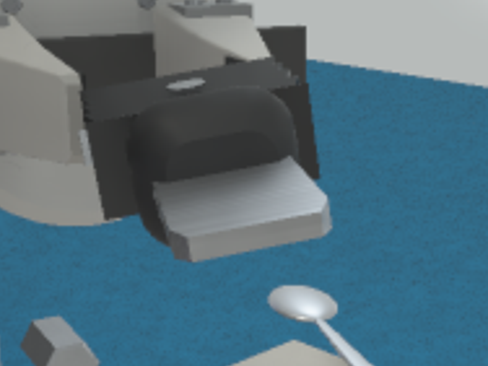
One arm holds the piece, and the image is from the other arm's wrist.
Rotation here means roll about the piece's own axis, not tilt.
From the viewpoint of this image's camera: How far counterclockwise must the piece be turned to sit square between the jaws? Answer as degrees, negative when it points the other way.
-8

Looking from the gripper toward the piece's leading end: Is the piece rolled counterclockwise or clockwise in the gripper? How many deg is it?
8 deg clockwise
